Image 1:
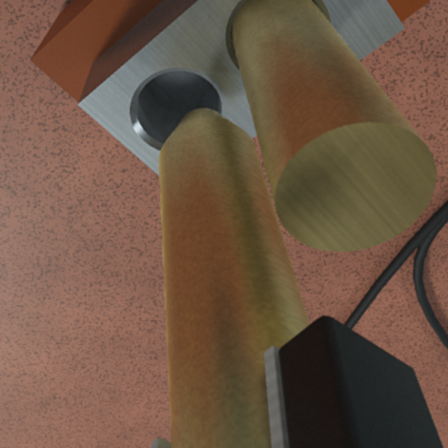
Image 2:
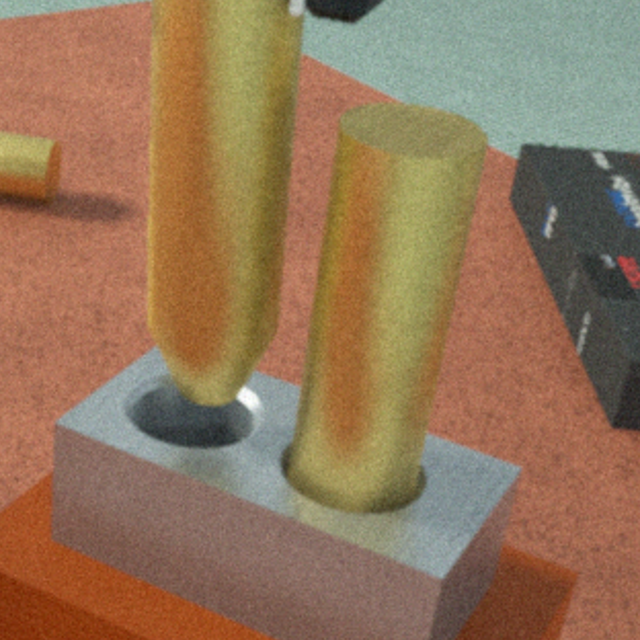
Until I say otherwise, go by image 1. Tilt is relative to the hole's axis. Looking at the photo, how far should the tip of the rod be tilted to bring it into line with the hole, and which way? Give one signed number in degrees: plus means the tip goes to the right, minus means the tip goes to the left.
3°
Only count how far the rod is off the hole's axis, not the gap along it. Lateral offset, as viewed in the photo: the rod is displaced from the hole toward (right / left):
Right
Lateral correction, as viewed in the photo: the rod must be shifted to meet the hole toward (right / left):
Left
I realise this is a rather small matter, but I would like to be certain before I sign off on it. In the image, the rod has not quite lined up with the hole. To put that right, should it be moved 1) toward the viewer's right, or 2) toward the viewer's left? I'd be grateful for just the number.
2
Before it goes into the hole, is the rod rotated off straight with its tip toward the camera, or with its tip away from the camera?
It's rotated with its tip toward the camera.
